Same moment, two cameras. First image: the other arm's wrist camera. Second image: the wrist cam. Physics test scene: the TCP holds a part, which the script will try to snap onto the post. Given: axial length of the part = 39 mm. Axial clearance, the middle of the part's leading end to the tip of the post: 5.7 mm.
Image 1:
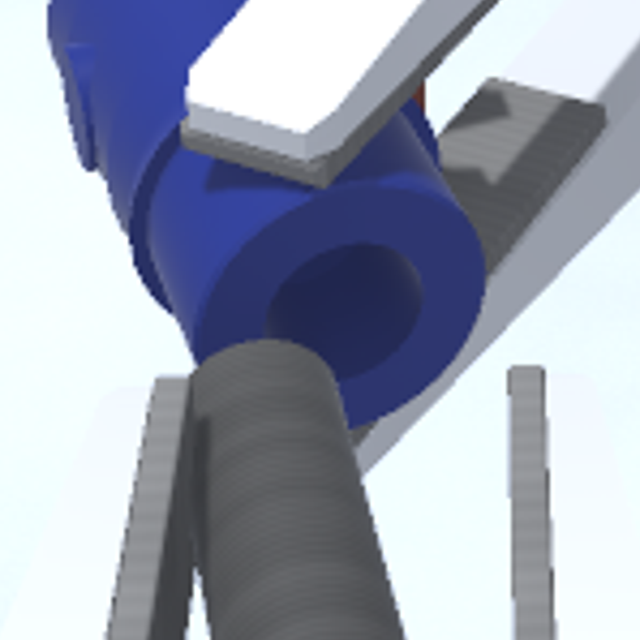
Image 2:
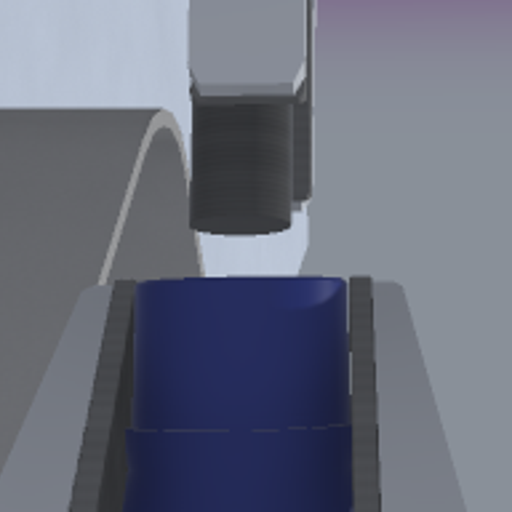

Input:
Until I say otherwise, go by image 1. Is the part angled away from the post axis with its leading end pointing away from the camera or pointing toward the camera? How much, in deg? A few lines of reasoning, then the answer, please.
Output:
Leading end at (344, 313)
30 mm back along its center line: (209, 47)
If it were straight, that would be at (264, 38)
The difference has a component of 8.3 px toward the camera
At about 12.47 px/mm, that's 8.3 / 12.47 = 0.7 mm
Its back end leans asin(0.7 / 30) = 1° that way, so its leading end points away from the camera
Final answer: away, 1°

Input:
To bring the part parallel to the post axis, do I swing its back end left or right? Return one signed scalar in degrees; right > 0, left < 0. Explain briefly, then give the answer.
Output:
Leading end at (344, 313)
30 mm back along its center line: (209, 47)
If it were straight, that would be at (264, 38)
The difference has a component of 55.7 px left
At about 14.91 px/mm, that's 55.7 / 14.91 = 3.7 mm
Its back end leans asin(3.7 / 30) = 7° that way, so its leading end points right
Final answer: 7

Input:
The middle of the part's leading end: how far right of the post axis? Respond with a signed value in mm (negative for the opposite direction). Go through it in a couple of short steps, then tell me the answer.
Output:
Leading end at (344, 313), post at (255, 407)
Gap along the axis ≈ 5.7 mm
Pushed straight on, it lands at (363, 378)
Its miss has a component of 112.0 px right
Scale that way ≈ 18.59 px/mm
Offset = 112.0 / 18.59 = 6.0 mm
Final answer: 6.0
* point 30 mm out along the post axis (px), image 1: (187, 106)
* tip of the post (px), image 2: (240, 225)
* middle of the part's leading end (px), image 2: (241, 280)
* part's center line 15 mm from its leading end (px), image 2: (241, 475)
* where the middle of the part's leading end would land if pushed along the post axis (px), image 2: (242, 211)
